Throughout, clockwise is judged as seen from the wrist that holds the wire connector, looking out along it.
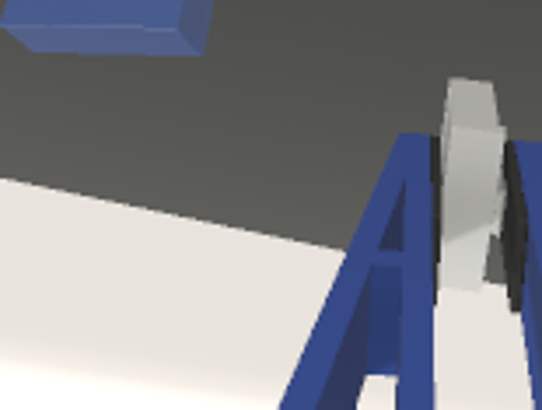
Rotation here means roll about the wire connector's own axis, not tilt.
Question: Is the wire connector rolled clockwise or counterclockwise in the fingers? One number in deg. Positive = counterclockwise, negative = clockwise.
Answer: -4
